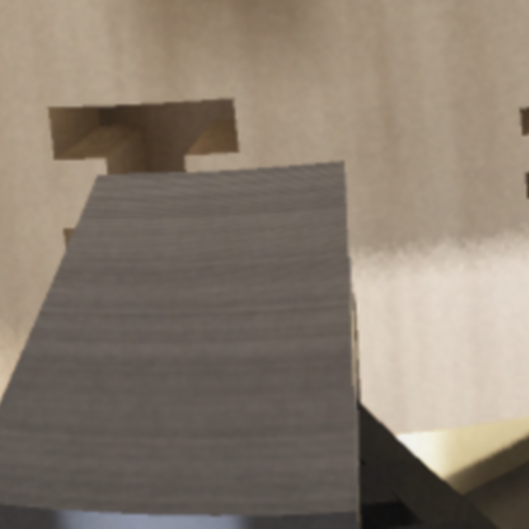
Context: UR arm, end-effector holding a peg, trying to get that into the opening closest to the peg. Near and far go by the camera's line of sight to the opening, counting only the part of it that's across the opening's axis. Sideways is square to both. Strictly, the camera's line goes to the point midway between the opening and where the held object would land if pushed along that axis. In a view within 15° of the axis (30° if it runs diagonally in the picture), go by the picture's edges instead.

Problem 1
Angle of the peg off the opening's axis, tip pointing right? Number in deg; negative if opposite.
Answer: -11
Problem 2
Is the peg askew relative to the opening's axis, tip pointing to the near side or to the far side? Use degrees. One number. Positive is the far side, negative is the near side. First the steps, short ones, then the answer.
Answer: Tip at x=232, y=265
20 mm back along its center line: x=204, y=446
If it were straight, that would be at x=181, y=379
The difference has a component of 55.5 px to the far side
At about 13.47 px/mm, that's 55.5 / 13.47 = 4.1 mm
Its rear end leans asin(4.1 / 20) = 12° that way, so its tip points to the near side
So: -12
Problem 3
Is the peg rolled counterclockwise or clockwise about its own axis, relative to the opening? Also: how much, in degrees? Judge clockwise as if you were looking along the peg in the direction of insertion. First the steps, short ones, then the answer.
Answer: Across its tip, its midline runs from x=116, y=267 to x=352, y=256
Matched to the opening, that would run from x=117, y=269 to x=352, y=254
So it's rolled about 1° clockwise
So: 1° clockwise
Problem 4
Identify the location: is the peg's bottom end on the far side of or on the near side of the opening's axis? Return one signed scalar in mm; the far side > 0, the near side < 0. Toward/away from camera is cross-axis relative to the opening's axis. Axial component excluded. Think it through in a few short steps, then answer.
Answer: Tip at x=232, y=265, opening at x=148, y=192
Gap along the axis ≈ 18.4 mm
Pushed straight in, it lands at x=261, y=198
Its miss has a component of 50.0 px to the near side
Scale that way ≈ 9.38 px/mm
Offset = 50.0 / 9.38 = 5.3 mm
So: -5.3
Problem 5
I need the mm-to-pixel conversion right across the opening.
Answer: 10.2
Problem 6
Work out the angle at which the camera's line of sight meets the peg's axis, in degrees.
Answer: 38
